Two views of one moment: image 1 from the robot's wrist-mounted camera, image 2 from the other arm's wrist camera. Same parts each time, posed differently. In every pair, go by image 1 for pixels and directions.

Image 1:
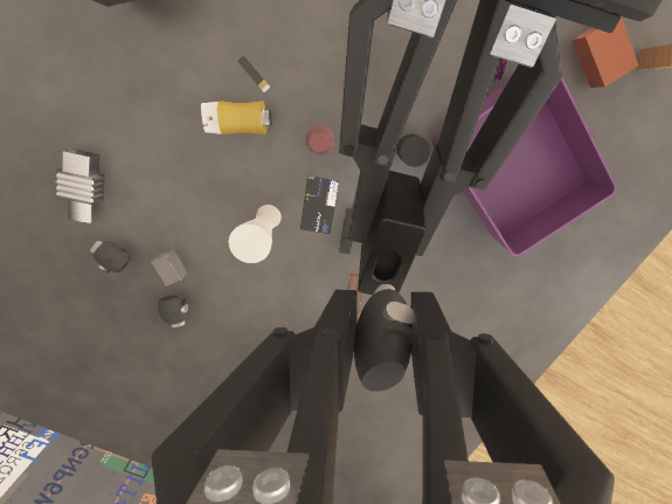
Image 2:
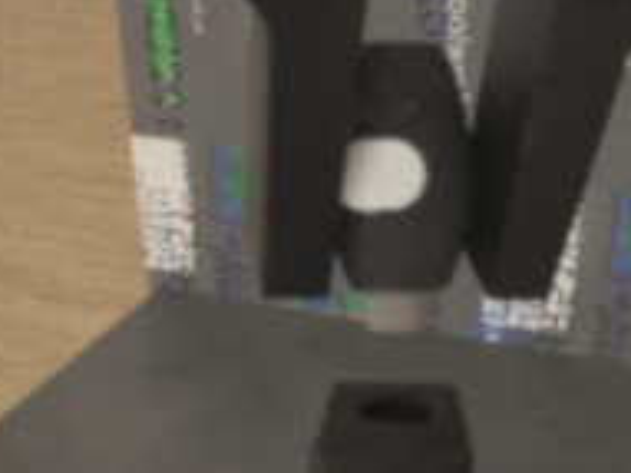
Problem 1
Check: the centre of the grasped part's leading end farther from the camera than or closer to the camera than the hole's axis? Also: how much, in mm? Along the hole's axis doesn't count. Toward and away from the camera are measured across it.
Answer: Farther, 6.9 mm
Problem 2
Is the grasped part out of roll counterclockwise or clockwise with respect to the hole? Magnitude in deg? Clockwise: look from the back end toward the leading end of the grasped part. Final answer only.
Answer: Clockwise, 10°
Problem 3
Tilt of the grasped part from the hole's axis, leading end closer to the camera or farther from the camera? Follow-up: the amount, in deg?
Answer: Closer, 2°
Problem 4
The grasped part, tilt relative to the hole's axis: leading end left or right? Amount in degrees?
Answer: Left, 1°
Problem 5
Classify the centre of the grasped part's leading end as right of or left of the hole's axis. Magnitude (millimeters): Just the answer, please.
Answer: Left, 2.0 mm
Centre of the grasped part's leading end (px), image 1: (381, 295)
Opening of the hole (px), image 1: (386, 267)
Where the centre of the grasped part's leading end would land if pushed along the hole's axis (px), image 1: (382, 278)

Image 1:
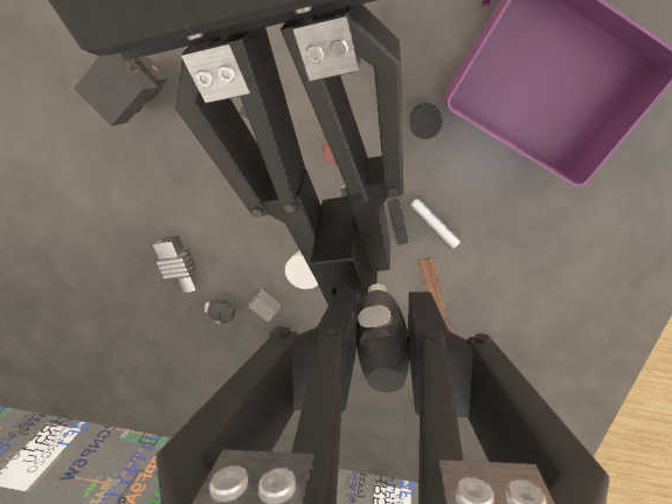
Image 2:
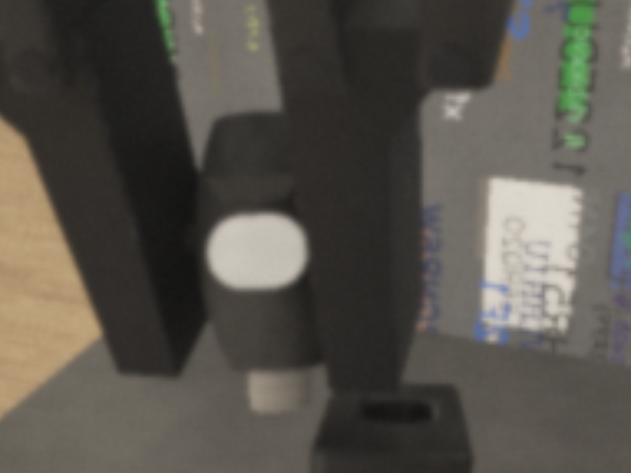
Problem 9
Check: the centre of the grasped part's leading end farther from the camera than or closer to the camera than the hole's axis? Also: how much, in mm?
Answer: Closer, 6.8 mm
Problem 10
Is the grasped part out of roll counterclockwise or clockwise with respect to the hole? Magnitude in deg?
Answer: 0°
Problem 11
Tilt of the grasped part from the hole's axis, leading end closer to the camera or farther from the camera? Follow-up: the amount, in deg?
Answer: Closer, 2°
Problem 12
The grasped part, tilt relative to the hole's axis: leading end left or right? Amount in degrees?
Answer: Left, 5°
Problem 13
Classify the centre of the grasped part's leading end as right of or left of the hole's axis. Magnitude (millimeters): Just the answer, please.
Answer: Right, 15.5 mm
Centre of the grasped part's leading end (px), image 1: (379, 294)
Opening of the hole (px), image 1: (345, 299)
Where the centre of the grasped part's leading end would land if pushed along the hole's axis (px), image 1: (379, 292)

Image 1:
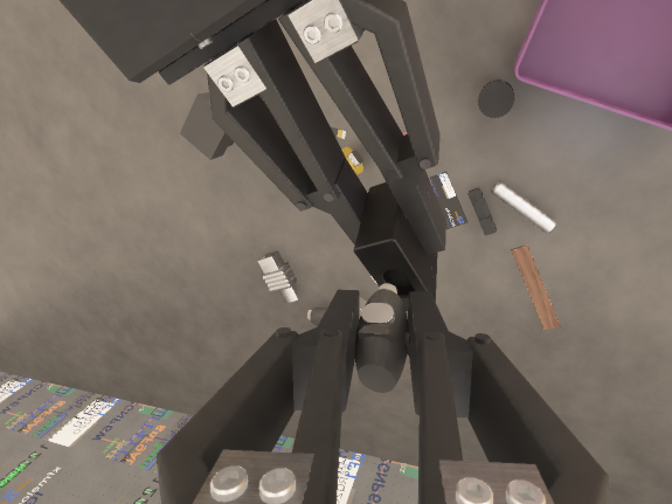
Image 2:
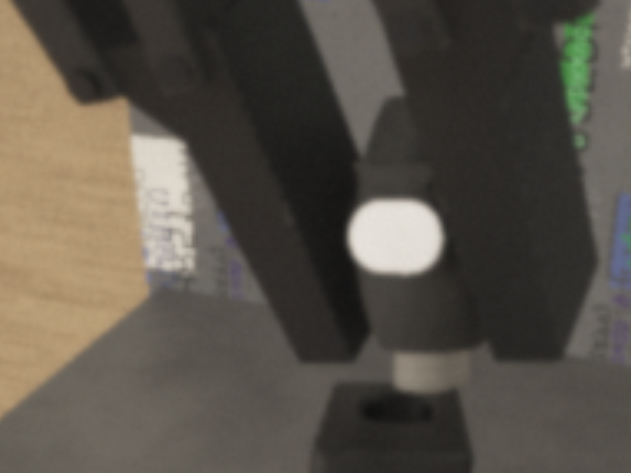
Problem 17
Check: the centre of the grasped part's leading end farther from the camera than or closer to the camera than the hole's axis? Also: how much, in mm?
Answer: Farther, 3.9 mm
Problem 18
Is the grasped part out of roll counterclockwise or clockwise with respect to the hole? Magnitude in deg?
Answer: Clockwise, 20°
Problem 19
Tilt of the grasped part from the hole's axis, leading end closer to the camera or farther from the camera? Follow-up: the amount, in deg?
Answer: 0°
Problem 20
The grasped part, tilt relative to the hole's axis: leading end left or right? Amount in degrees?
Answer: 0°
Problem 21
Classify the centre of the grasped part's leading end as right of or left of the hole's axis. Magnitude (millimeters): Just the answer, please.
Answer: Left, 3.4 mm
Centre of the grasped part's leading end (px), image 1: (389, 294)
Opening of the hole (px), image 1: (398, 284)
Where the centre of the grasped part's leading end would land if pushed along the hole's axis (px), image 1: (390, 288)
